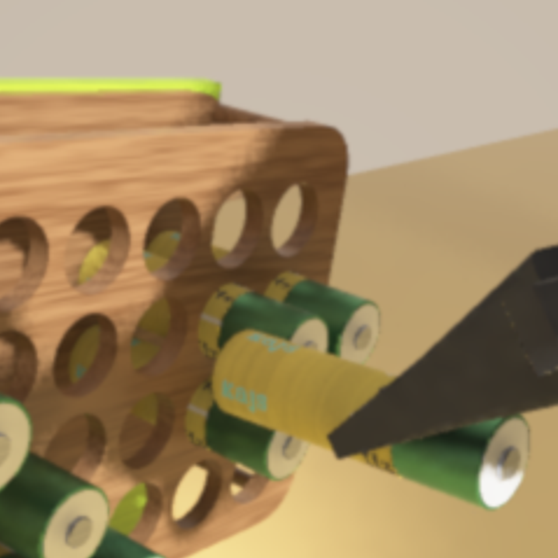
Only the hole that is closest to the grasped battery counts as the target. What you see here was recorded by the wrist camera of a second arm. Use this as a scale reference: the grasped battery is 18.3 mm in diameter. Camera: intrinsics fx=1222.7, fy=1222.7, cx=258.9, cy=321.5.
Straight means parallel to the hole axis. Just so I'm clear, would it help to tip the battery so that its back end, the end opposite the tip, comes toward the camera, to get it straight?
No
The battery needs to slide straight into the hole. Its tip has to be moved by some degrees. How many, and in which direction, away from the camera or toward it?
6 degrees, toward the camera.
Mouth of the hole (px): (159, 337)
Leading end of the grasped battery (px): (241, 371)
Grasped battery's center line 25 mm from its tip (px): (332, 402)
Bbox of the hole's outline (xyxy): [130, 297, 187, 377]
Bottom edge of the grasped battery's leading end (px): (226, 411)
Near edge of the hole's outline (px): (135, 327)
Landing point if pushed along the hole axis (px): (159, 337)
